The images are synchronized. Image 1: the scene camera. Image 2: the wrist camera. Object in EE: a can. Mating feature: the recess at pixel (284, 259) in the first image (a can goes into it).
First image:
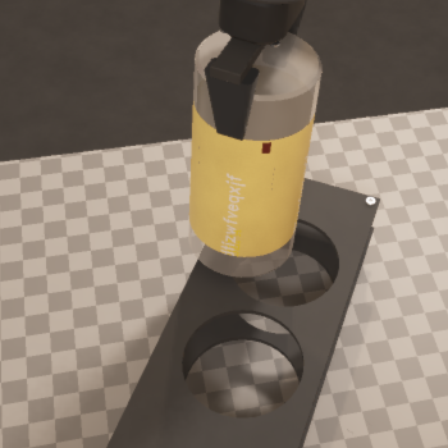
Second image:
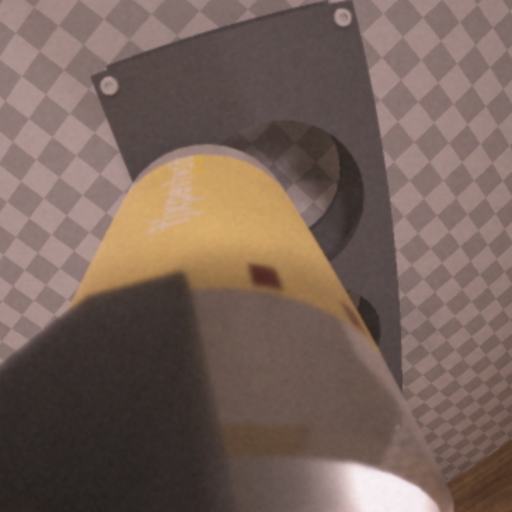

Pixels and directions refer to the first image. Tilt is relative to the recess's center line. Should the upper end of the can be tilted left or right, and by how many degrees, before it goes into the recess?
Left, 2.9 degrees
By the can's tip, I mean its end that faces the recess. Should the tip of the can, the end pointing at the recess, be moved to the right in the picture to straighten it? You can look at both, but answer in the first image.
Yes
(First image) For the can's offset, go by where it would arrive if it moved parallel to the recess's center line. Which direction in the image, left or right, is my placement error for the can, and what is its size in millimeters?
Left, 27.5 mm
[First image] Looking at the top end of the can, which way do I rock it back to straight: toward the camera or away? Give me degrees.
Toward the camera, 5.7°
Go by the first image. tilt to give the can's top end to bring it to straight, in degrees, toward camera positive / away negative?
+5.7°
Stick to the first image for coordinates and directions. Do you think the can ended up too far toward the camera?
No
